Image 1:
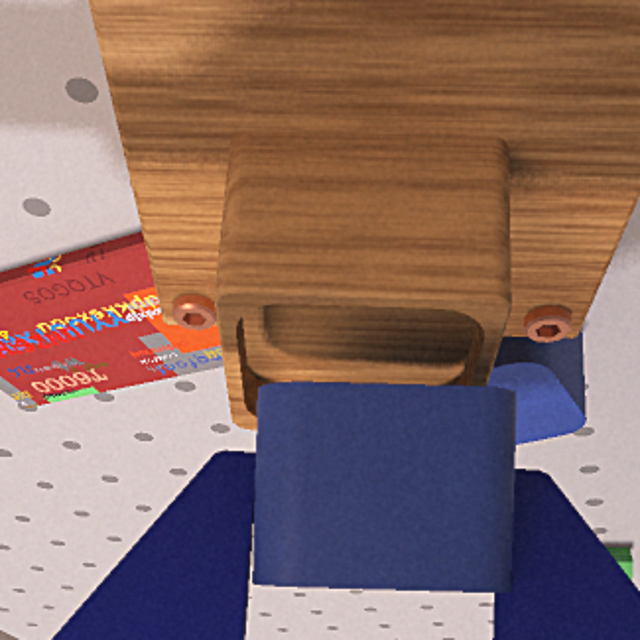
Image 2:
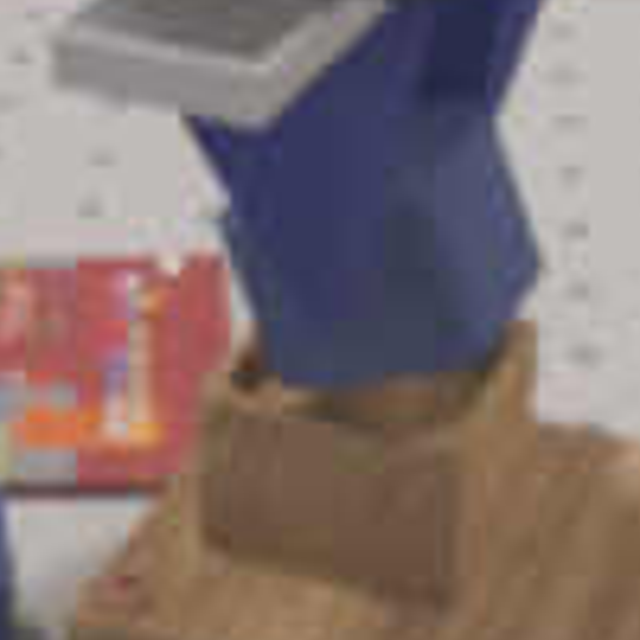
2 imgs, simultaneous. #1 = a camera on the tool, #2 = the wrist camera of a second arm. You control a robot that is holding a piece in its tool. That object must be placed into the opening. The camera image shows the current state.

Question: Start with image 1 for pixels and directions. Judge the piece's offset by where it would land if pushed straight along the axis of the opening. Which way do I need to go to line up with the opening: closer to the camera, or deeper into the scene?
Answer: Deeper into the scene.

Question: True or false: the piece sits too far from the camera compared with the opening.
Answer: False

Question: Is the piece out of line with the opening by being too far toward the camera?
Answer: Yes

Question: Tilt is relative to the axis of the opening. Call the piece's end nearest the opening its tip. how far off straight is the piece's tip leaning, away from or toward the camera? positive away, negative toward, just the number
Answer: -21°

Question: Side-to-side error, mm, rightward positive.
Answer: 2.8 mm

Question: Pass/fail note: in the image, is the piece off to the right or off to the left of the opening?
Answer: Off to the right

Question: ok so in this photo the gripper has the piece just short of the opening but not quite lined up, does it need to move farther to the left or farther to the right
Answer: farther to the left
